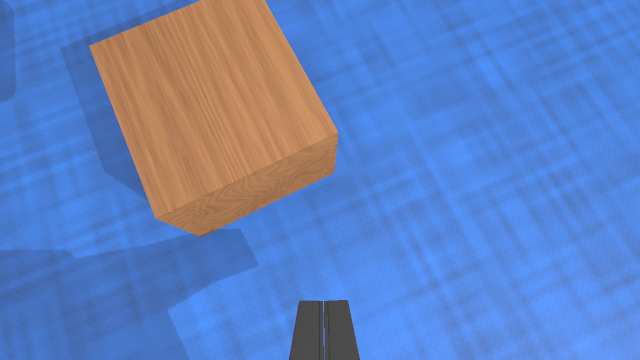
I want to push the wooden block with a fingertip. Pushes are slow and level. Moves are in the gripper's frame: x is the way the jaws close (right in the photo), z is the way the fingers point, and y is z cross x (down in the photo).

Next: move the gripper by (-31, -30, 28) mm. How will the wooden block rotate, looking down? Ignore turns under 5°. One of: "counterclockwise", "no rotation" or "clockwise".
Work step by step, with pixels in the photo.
The push goes from (323, 316) to (216, 170).
In the photo, it goes mostly up.
The center of mass is at (225, 116). Projected to the push's height, it's at (213, 95).
The push's line passes left of the center of mass.
Pushing up, left of the center of mass, turns it clockwise.
Answer: clockwise
